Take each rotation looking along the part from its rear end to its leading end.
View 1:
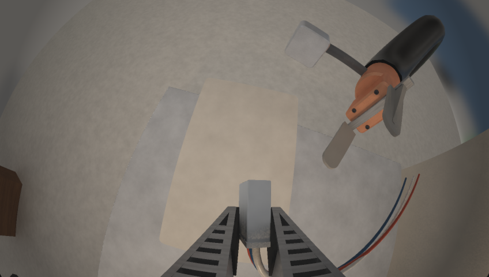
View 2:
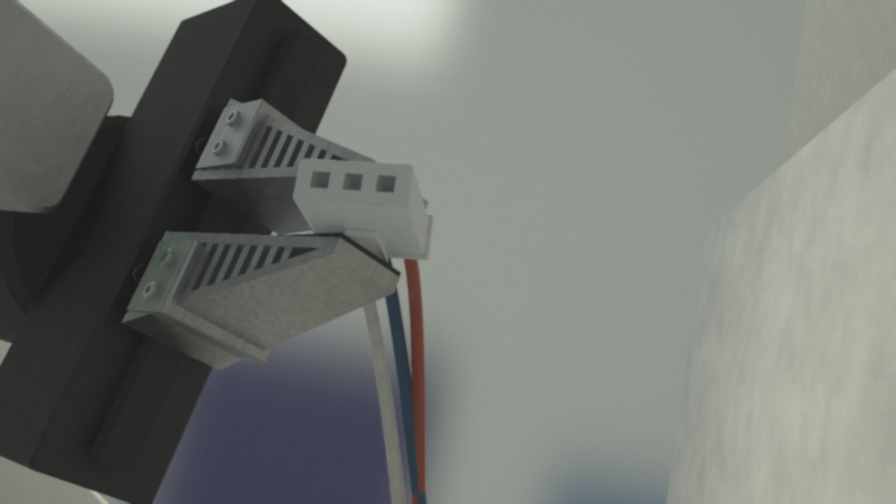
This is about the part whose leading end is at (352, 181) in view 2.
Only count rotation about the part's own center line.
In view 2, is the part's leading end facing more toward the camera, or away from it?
toward

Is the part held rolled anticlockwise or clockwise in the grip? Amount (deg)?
clockwise, 12°
